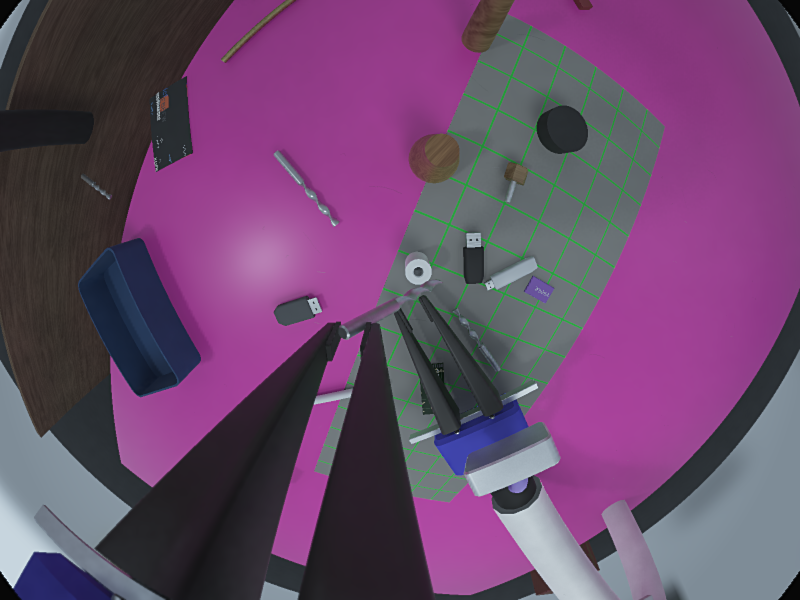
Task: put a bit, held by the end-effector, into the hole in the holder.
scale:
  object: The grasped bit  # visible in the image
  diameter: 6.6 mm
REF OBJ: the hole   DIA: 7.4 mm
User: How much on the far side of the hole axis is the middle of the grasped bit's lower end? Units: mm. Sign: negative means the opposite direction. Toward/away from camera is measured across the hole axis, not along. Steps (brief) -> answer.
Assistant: Leading end at x=437, y=281, hole at x=418, y=272
Gap along the axis ≈ 39.6 mm
Pushed straight in, it lands at x=431, y=265
Its miss has a component of 2.8 px to the near side
Scale that way ≈ 1.3 px/mm
Offset = 2.8 / 1.3 = 2.2 mm
=> -2.2

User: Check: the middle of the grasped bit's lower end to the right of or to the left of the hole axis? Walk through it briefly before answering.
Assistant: Leading end at x=437, y=281, hole at x=418, y=272
Gap along the axis ≈ 39.6 mm
Pushed straight in, it lands at x=431, y=265
Its miss has a component of 14.7 px right
Scale that way ≈ 1.35 px/mm
Offset = 14.7 / 1.35 = 10.9 mm
=> Right

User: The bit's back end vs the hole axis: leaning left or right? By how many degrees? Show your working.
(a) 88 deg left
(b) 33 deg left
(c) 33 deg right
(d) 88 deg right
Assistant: Leading end at x=437, y=281
50 mm back along its center line: x=388, y=308
If it were straight, that would be at x=449, y=314
The difference has a component of 58.4 px left
At about 2.13 px/mm, that's 58.4 / 2.13 = 27.4 mm
Its back end leans asin(27.4 / 50) = 33° that way, so its leading end points right
=> b

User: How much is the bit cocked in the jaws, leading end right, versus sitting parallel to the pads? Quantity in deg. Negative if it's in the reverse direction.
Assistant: 34
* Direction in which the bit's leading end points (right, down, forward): [0.57, -0.31, 0.76]
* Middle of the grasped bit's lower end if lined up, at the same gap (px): x=421, y=289
